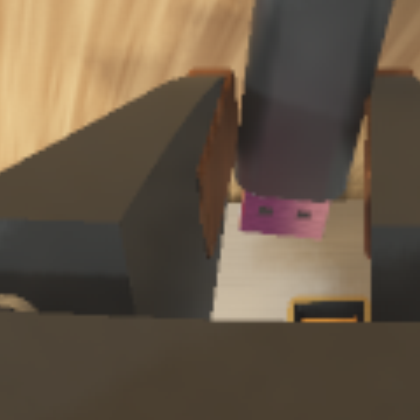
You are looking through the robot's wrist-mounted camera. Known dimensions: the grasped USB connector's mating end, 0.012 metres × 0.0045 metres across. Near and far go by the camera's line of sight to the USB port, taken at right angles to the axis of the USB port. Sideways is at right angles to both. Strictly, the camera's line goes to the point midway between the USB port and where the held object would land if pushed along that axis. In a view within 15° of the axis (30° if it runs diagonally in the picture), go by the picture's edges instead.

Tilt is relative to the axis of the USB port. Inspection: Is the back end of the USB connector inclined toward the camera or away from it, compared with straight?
The back end is inclined 7° away from the camera.

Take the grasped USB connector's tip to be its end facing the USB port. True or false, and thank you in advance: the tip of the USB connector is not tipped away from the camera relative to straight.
True

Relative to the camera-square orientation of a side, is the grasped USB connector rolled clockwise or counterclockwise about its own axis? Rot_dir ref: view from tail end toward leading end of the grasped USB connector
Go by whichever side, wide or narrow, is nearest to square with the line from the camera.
counterclockwise

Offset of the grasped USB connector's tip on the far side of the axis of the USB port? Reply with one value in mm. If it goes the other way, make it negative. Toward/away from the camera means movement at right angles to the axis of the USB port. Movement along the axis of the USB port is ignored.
5.0

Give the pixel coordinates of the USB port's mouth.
[328, 315]

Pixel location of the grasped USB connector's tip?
[281, 223]

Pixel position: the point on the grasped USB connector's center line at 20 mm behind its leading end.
[297, 133]

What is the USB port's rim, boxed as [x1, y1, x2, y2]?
[292, 301, 364, 329]

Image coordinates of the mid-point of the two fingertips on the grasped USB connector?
[301, 107]

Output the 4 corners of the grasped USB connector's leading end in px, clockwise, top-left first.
[240, 207], [322, 215], [322, 240], [238, 232]

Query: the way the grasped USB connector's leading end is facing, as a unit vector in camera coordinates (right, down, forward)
[-0.18, 0.68, 0.71]

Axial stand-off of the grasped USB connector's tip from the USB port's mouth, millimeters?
33.9 mm

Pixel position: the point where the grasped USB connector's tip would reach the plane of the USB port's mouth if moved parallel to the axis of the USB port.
[313, 292]

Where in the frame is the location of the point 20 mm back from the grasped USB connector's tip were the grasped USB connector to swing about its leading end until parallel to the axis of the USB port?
[254, 166]

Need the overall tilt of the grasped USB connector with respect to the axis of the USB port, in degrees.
21
